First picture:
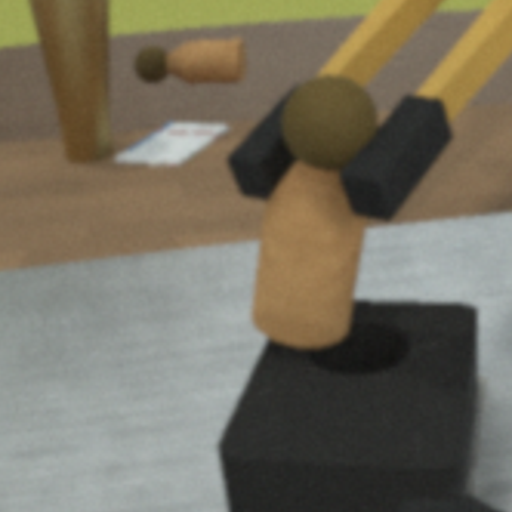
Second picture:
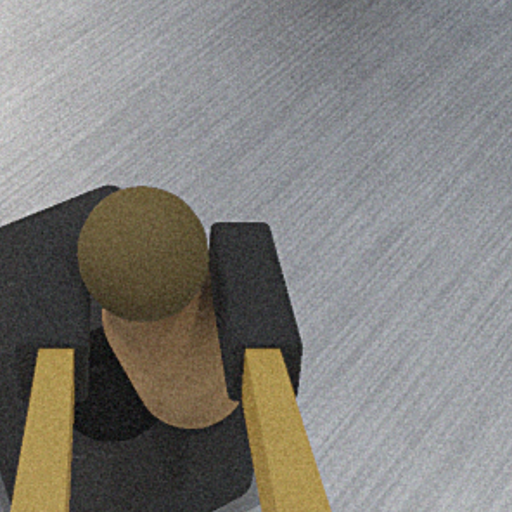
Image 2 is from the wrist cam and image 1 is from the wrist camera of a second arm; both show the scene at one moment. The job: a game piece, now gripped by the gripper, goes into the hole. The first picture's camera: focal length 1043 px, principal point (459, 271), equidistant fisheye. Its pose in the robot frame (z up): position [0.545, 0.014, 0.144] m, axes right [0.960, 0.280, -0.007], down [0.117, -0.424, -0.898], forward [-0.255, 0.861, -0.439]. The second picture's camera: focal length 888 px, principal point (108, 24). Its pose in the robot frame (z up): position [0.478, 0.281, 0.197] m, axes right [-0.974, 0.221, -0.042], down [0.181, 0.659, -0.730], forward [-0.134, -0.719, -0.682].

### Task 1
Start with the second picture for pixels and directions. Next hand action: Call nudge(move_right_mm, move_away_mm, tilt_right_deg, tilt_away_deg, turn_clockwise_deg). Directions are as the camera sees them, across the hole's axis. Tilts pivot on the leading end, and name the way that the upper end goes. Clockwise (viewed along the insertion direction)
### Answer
nudge(-15.5, -1.2, 10, 6, 0)
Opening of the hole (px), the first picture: (358, 347)
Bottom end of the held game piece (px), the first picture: (299, 322)
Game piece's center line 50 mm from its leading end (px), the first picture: (331, 118)
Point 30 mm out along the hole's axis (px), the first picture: (351, 225)
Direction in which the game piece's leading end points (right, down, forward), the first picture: [-0.20, 0.88, 0.44]
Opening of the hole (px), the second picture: (112, 381)
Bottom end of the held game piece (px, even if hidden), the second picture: (191, 368)
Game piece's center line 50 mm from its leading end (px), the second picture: (141, 249)
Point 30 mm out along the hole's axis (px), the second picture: (106, 302)
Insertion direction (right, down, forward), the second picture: [0.04, 0.73, 0.68]
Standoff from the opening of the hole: 3 mm
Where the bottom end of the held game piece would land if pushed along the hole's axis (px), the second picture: (191, 375)
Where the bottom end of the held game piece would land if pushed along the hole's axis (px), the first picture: (300, 333)

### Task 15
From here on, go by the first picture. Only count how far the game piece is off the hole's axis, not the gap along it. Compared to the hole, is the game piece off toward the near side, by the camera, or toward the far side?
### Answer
Toward the far side, 9 mm.

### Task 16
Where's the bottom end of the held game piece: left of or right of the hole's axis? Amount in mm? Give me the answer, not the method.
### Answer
Left, 13 mm

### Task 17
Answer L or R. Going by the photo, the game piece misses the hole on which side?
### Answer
L

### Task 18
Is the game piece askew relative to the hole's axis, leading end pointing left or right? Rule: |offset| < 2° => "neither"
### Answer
Left

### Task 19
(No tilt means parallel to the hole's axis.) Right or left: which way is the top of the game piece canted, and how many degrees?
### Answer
Right, 12 degrees
